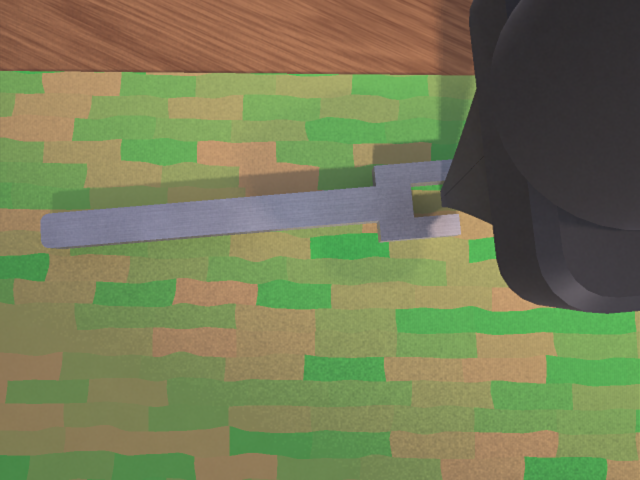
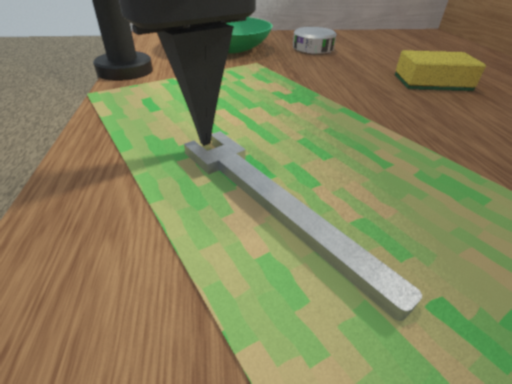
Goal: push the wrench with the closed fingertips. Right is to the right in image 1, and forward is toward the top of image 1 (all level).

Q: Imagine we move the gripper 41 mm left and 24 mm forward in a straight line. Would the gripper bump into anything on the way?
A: Yes.
